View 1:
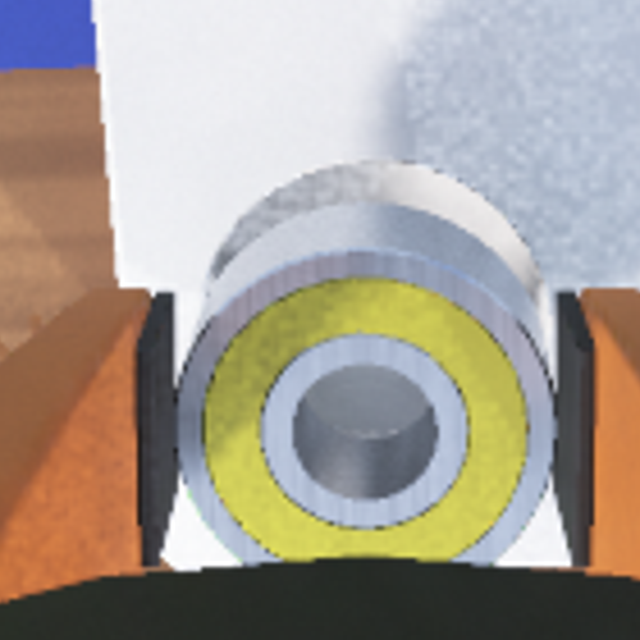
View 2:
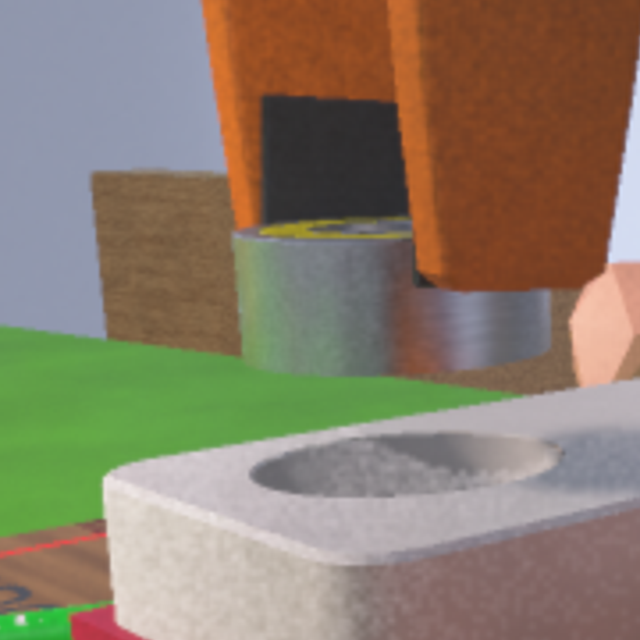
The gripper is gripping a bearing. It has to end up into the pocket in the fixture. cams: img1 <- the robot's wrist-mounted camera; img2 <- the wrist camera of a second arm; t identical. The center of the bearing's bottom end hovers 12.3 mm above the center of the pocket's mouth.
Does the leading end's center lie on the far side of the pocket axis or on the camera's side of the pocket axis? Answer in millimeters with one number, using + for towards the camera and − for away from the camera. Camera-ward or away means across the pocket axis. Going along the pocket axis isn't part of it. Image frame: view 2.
-0.1
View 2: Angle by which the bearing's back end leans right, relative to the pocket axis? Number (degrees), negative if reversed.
0
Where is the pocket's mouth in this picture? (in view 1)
(374, 327)
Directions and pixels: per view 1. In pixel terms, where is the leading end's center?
(368, 374)
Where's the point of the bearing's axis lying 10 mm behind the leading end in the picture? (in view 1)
(365, 417)
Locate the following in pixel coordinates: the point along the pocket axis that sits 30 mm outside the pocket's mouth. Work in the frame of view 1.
(366, 451)
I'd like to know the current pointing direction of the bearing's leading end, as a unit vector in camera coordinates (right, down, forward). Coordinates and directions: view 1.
[0.03, -0.27, 0.96]
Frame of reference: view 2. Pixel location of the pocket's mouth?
(410, 461)
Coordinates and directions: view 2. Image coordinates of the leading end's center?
(401, 351)
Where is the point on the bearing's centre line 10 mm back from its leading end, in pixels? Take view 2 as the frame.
(395, 259)
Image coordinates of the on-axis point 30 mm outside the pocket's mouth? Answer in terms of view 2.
(392, 186)
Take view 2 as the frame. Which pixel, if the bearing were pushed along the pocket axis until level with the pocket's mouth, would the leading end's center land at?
(408, 461)
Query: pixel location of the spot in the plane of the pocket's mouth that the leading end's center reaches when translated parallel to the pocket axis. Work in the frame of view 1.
(371, 328)
